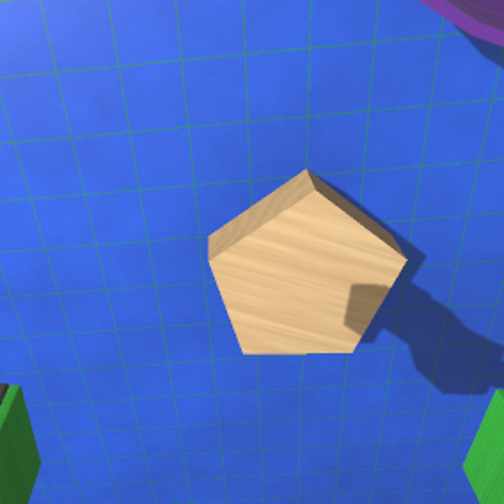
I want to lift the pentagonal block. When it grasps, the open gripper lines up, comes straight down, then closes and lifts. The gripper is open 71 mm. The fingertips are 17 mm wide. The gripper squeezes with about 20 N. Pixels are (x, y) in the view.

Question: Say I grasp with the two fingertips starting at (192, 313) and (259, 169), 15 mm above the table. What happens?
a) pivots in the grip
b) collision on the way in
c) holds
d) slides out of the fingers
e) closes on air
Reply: d
